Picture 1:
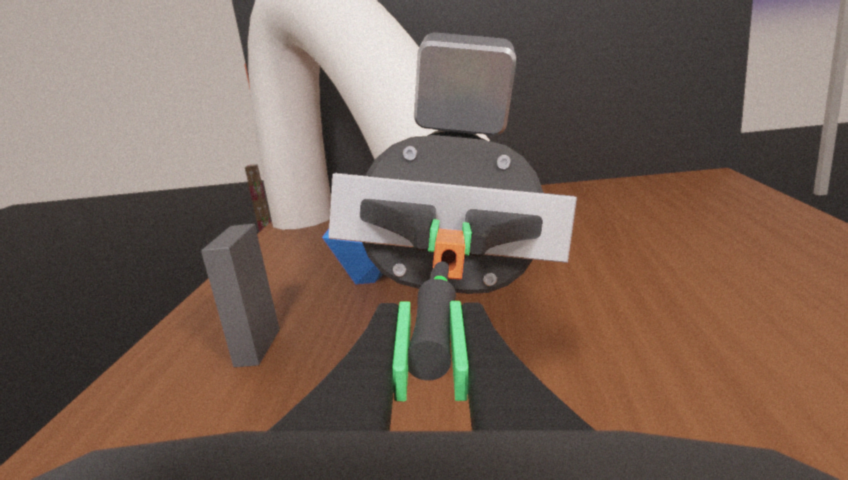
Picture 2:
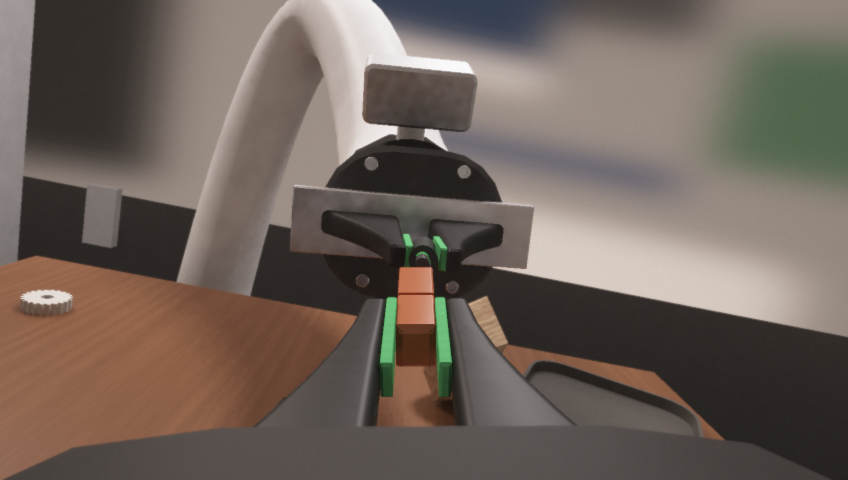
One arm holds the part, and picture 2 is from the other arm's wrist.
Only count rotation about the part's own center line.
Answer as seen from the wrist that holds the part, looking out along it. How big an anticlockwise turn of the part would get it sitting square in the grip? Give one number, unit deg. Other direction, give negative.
+27
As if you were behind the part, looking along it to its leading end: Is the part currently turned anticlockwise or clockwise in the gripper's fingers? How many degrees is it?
27 degrees clockwise
